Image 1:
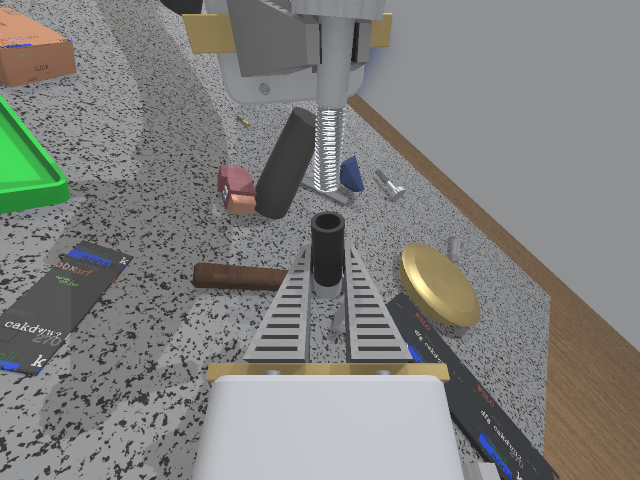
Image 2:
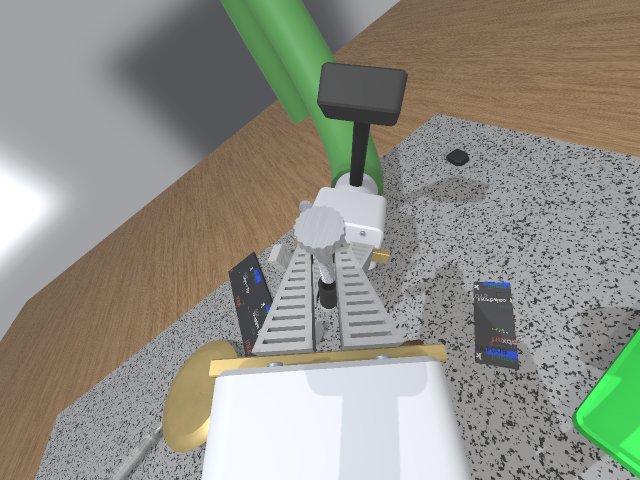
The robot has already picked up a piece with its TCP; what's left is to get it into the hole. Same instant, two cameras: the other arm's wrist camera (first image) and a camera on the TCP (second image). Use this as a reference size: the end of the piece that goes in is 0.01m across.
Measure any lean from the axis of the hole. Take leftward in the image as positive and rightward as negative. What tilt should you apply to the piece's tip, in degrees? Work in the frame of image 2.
4°
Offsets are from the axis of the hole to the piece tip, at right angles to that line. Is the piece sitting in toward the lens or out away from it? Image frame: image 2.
in
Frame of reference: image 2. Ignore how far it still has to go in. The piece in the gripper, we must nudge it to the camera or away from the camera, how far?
Away from the camera, 1.9 mm.
